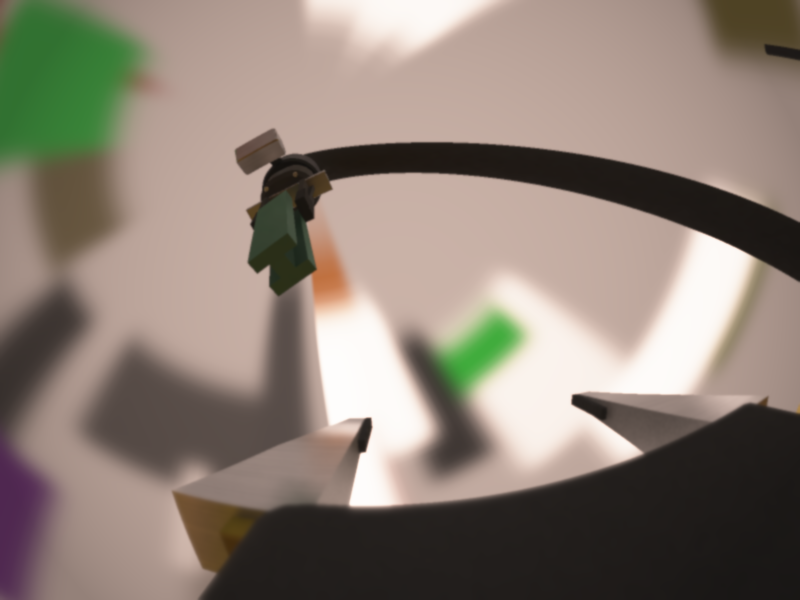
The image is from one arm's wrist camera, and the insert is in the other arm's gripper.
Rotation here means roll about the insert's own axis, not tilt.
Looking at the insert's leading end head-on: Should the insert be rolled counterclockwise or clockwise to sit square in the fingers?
Clockwise
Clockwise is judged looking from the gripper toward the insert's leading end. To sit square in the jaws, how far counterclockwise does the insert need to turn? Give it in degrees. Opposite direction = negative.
8
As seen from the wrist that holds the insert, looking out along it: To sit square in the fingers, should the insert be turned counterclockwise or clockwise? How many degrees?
8° counterclockwise
